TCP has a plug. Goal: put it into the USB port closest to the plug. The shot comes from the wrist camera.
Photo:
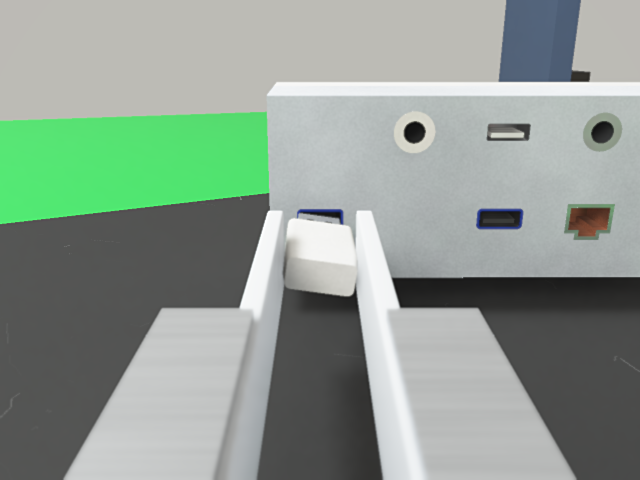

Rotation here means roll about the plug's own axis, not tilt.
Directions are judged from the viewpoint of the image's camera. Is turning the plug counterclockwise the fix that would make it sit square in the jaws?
yes
